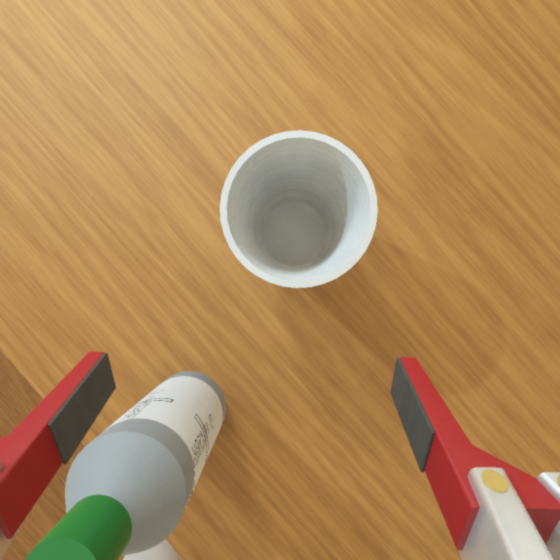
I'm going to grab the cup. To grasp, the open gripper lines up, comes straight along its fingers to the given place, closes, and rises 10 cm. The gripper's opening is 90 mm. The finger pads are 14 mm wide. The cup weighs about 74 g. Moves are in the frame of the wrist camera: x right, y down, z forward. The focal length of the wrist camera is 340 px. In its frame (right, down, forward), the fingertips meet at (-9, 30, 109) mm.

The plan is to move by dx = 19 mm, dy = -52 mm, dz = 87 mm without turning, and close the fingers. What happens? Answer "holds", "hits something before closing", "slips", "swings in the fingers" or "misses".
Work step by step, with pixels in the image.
Open fingertips: (219, 239) and (375, 241)
Their height above the table: 80 mm
Way in: clear.
The fingers overlap it by 22 mm from their tips.
Width at the pads: 76 mm
Once gripped, the pads press on it about 20° from head-on.
Weight: about 74 g
Center of mass: (295, 225)
The pads can hold that.
Answer: holds
